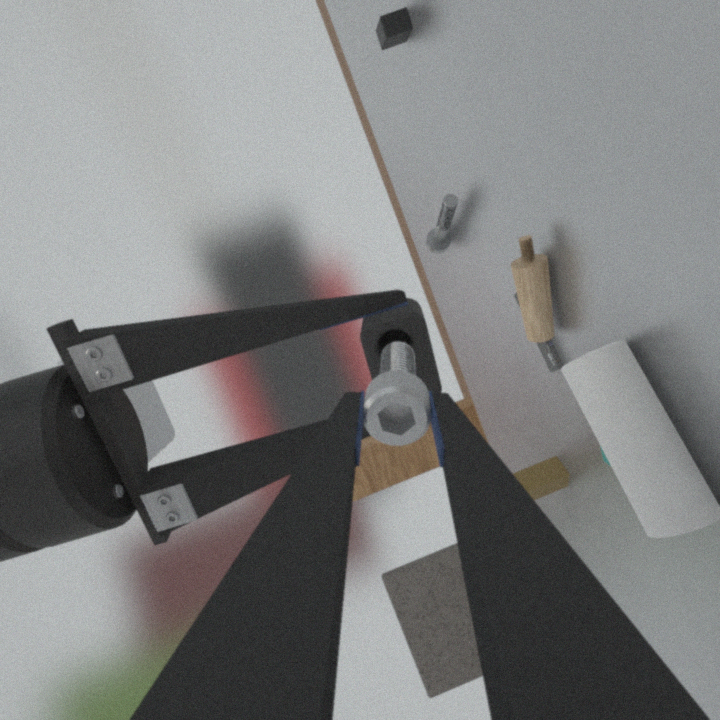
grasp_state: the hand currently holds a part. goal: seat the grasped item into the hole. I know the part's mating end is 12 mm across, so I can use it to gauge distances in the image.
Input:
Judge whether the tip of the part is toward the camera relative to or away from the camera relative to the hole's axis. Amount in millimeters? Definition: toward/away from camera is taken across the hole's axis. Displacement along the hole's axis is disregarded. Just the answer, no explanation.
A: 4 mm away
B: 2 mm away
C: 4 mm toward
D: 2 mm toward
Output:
B
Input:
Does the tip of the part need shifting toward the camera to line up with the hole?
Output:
Yes
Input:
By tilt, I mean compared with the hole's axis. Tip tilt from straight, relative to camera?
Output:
4° toward the camera.
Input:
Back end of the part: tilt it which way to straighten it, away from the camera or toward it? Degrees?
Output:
Toward the camera, 4°
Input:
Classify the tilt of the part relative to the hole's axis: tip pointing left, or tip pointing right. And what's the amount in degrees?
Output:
2 deg right
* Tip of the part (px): x=397, y=356
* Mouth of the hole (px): x=395, y=347
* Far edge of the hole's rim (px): x=396, y=364
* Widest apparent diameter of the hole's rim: 36 px
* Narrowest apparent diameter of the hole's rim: 34 px
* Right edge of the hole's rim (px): x=413, y=346
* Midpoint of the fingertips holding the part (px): x=396, y=398
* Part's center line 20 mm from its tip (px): x=397, y=381
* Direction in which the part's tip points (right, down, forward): [0.08, -0.40, 0.91]
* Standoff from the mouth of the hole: 5 mm
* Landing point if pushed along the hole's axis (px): x=397, y=351
